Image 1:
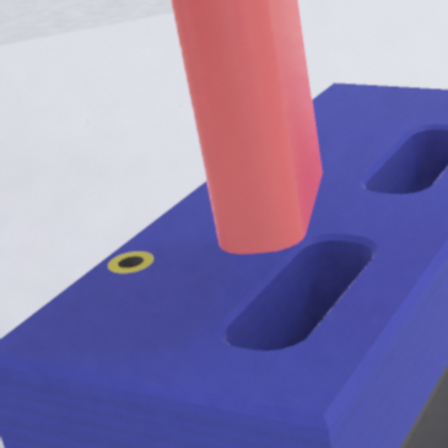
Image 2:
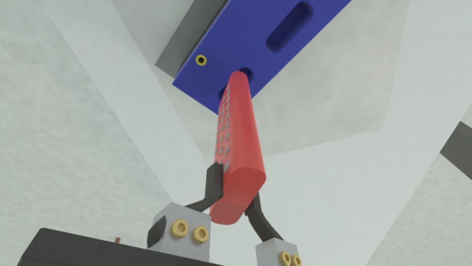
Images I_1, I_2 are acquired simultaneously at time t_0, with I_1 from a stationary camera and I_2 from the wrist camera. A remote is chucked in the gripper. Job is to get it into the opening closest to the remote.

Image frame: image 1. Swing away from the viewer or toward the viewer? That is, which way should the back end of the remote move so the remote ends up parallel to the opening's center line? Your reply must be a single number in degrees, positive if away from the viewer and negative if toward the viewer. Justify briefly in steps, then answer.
If it were straight, the remote would be seen about 66° from end-on
It's seen about 69° from end-on
Its back end leans 69 - 66 = 3° away from the viewer, so its tip points toward the viewer
Answer: -3

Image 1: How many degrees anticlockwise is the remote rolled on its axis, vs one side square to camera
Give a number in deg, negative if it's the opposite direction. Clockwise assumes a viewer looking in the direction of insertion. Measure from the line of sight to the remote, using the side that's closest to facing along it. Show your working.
Across its tip, its midline runs from (235, 208) to (314, 201)
Square to the camera, that would run from (234, 211) to (314, 198)
So it's rolled about 12° clockwise
Answer: -12

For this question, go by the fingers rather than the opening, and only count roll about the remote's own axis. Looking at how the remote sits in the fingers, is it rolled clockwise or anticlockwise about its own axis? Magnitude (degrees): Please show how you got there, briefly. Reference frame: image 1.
Across its tip, its midline runs from (235, 208) to (314, 201)
Square in the fingers, that would run from (239, 203) to (310, 207)
So it's rolled about 19° anticlockwise
Answer: 19° anticlockwise

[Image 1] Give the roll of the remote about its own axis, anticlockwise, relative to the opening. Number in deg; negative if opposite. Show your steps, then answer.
Across its tip, its midline runs from (235, 208) to (314, 201)
Matched to the opening, that would run from (240, 202) to (310, 207)
So it's rolled about 20° anticlockwise
Answer: 20

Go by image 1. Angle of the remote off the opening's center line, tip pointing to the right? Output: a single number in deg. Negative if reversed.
1

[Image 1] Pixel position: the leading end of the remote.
(274, 205)

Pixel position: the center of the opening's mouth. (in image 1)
(302, 286)

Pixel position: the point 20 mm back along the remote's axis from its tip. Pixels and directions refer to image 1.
(258, 109)

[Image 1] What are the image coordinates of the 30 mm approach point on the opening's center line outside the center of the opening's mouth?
(285, 153)

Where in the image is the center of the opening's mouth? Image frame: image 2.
(235, 86)

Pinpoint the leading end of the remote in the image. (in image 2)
(232, 93)

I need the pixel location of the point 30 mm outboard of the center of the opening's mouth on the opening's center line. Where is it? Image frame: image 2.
(236, 101)

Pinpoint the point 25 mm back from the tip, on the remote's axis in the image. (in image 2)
(232, 105)

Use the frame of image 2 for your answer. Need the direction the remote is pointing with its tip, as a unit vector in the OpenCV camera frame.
[-0.02, -0.58, 0.81]

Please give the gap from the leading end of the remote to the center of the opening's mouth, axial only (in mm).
18.7

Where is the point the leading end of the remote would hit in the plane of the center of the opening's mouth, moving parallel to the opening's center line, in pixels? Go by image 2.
(232, 85)

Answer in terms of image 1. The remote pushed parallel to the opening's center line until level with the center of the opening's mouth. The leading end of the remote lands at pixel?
(286, 285)
